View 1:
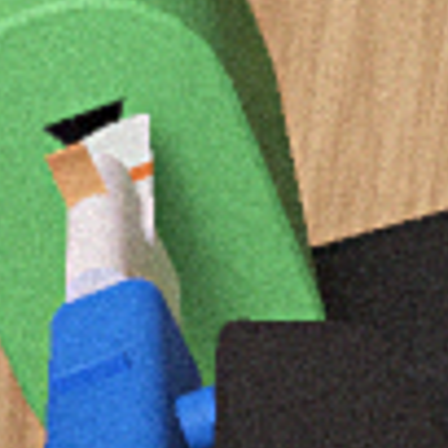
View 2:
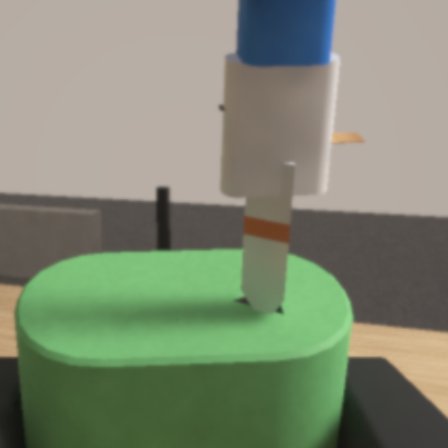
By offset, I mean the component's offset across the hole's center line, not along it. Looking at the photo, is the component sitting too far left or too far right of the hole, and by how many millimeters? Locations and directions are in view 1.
Too far right, 1.7 mm
